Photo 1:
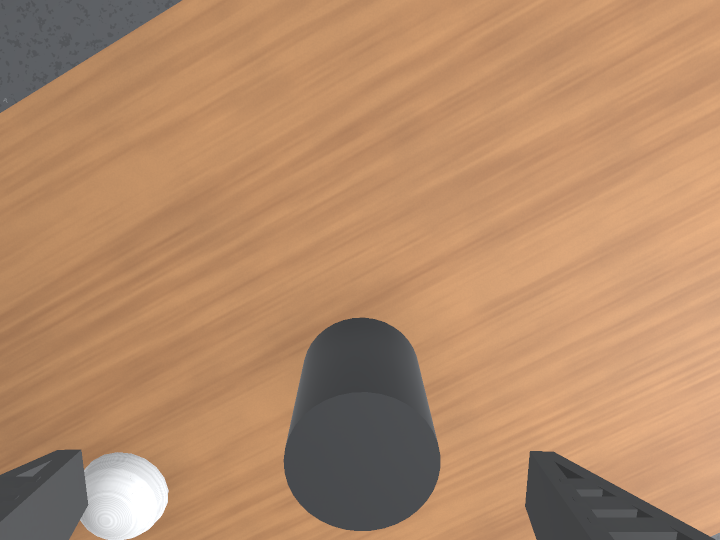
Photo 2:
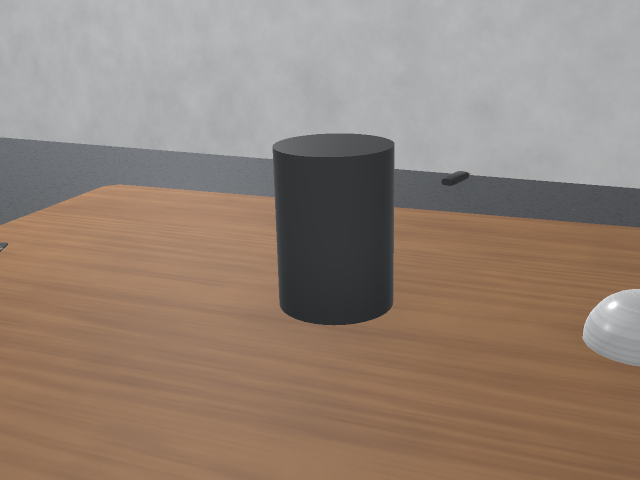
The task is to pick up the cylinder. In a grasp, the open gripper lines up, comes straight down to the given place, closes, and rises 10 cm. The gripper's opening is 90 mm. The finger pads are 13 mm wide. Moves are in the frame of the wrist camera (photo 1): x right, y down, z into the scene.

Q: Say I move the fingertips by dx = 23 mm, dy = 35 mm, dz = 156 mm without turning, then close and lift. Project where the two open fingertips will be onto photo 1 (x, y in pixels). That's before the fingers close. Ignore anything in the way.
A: [290, 436] and [484, 437]

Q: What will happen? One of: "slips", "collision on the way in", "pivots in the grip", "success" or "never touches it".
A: success
